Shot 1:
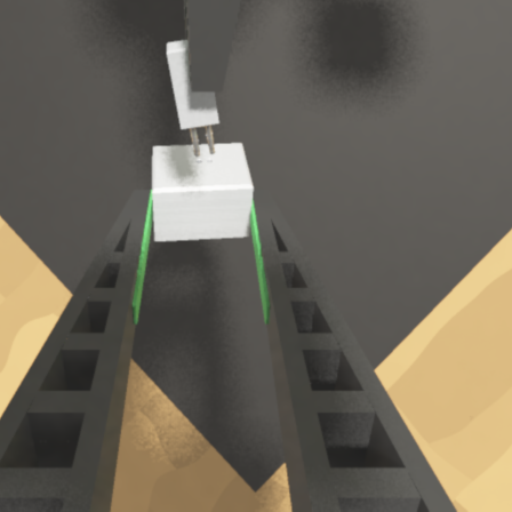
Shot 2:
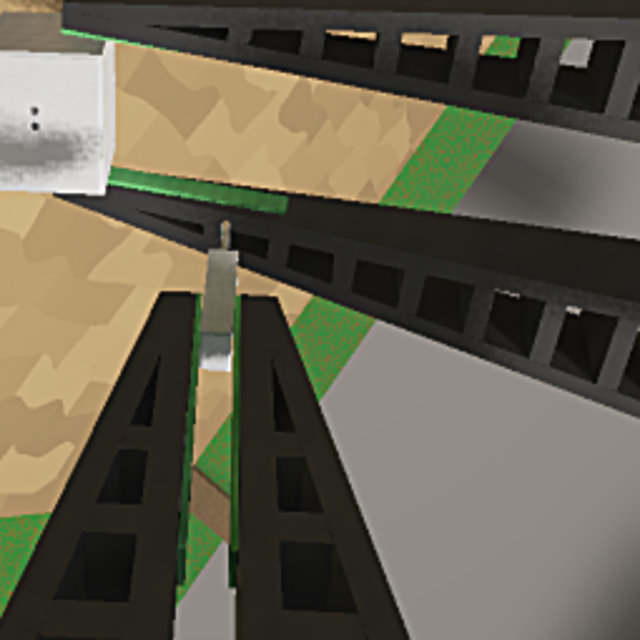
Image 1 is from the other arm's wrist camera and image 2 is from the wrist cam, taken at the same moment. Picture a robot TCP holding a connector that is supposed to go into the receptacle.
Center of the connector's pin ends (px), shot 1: [205, 154]
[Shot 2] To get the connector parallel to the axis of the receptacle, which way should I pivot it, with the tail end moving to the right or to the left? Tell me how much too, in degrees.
0.4 deg right
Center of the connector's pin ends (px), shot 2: [226, 231]
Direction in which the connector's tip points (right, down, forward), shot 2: [0.07, -0.56, 0.82]
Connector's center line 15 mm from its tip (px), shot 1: [191, 75]
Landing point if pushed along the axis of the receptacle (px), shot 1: [203, 252]
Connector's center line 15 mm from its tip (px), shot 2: [218, 317]
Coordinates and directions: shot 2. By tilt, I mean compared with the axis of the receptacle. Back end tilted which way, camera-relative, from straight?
Away from the camera.
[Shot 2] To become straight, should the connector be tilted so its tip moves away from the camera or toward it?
It should be tilted so its tip moves away from the camera.
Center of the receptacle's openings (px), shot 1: [204, 160]
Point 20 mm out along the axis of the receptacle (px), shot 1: [205, 89]
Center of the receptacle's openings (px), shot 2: [34, 119]
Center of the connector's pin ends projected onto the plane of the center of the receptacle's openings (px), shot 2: [229, 143]
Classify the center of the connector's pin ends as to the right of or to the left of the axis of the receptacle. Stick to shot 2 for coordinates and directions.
Right
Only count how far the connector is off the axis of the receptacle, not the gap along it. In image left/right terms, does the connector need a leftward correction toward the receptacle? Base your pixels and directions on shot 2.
Yes
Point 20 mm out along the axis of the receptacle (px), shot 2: [6, 188]
